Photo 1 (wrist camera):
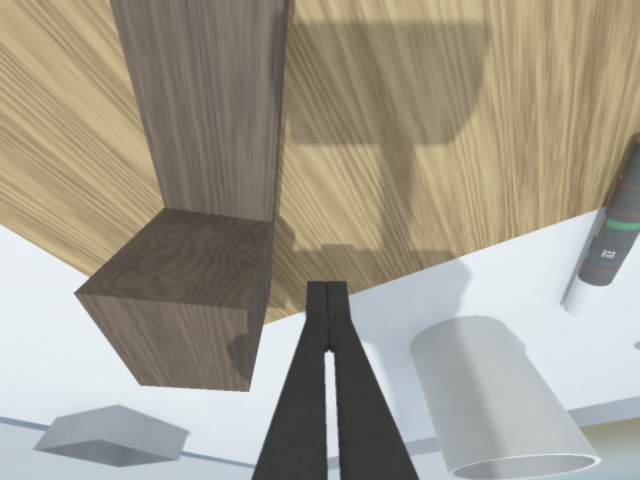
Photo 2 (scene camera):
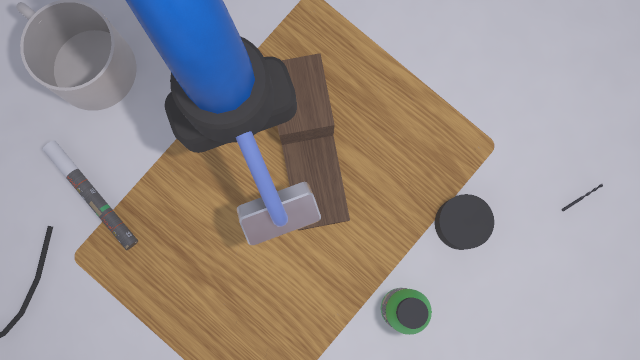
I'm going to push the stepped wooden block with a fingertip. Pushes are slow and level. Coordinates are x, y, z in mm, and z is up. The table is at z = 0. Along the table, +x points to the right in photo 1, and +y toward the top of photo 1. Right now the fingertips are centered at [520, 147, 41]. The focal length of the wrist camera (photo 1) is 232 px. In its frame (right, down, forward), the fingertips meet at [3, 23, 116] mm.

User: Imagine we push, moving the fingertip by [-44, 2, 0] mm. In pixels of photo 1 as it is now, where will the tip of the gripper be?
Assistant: [237, 282]

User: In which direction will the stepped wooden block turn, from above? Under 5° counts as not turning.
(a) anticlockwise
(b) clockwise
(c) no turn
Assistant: c

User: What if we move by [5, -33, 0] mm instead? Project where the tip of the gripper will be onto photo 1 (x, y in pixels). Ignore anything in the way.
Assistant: [333, 322]

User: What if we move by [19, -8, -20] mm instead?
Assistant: [358, 268]

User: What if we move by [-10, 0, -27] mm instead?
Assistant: [309, 250]
